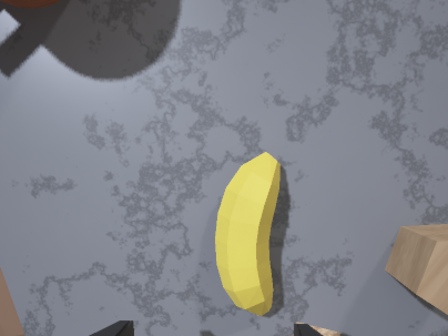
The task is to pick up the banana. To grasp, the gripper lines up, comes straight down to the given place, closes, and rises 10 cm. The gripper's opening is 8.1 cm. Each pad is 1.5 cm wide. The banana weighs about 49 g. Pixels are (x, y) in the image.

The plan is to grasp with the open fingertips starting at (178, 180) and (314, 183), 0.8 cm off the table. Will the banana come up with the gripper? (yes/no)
yes
